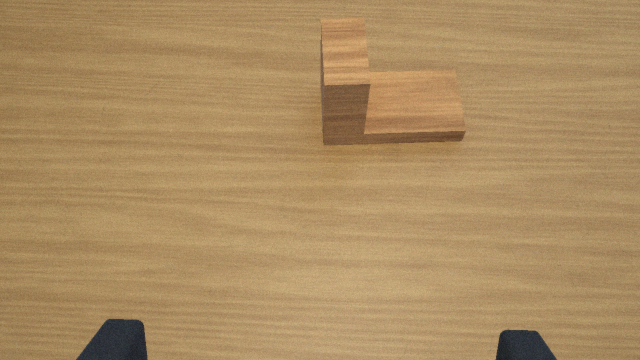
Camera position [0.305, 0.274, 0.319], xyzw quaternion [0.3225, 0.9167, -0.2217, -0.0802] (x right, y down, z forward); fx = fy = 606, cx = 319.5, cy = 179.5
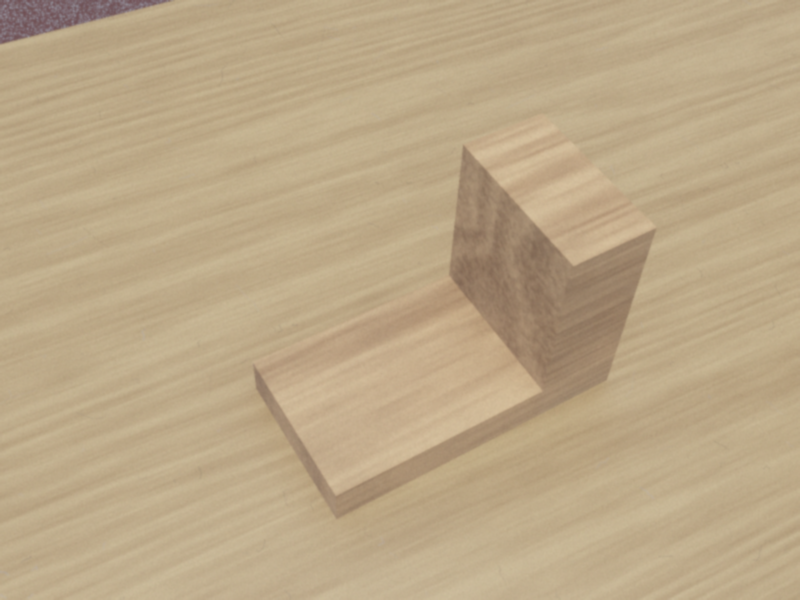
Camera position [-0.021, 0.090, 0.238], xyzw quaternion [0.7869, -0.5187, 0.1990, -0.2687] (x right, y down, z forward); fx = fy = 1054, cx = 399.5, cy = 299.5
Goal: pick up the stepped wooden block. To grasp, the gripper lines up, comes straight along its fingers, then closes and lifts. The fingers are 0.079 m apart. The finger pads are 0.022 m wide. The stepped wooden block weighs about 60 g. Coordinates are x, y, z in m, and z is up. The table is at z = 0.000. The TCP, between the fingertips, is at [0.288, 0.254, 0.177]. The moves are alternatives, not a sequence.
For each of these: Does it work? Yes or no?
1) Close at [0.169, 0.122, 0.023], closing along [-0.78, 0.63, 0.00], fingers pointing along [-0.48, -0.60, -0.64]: Yes
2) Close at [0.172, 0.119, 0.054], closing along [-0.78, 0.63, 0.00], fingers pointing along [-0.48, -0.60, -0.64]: Yes
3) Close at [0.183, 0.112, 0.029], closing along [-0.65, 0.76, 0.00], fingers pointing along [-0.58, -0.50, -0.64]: Yes
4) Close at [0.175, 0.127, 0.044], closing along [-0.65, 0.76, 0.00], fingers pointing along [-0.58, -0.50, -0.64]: Yes
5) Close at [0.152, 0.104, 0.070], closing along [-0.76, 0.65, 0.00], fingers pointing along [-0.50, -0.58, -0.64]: No
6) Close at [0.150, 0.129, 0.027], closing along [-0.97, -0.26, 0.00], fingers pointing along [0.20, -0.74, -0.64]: No
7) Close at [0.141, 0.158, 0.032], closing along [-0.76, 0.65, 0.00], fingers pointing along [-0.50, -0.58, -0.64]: No
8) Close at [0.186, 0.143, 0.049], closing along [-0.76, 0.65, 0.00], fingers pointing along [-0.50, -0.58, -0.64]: No
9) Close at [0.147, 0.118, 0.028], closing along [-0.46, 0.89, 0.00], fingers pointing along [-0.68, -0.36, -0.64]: Yes
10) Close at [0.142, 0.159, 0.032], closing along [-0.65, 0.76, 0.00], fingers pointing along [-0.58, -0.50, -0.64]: No
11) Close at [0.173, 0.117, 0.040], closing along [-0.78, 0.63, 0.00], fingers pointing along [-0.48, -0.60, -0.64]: Yes
